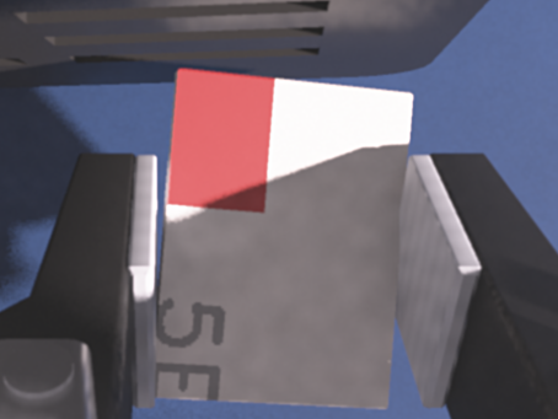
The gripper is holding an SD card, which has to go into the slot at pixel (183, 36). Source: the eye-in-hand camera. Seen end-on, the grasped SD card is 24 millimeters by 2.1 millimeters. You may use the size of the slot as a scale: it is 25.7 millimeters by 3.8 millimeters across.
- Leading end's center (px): (295, 82)
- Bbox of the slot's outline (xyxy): [43, 26, 324, 45]
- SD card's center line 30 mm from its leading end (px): (270, 381)
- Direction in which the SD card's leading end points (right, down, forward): [0.08, -1.00, 0.02]
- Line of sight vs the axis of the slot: 78 degrees
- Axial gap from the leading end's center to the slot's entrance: 3.4 mm
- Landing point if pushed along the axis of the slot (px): (294, 48)
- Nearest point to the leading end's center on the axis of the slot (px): (184, 72)
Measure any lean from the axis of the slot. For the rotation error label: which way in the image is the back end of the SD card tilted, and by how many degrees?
Left, 5°
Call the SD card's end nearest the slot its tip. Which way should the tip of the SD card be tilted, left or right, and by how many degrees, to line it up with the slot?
Left, 5 degrees
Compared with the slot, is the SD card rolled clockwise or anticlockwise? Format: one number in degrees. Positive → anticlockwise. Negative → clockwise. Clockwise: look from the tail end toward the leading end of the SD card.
-16
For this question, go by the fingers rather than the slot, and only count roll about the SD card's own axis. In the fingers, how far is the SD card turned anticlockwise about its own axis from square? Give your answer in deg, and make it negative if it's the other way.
-9
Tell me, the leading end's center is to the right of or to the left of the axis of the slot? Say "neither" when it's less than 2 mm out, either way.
Right
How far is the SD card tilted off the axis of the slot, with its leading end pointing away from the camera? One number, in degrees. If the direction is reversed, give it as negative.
-1
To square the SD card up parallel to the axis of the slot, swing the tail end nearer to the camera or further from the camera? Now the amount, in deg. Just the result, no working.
Nearer, 1 degree
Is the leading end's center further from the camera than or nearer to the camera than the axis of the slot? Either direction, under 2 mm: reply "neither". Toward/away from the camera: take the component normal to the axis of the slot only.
Further
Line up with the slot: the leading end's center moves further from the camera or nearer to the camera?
Nearer
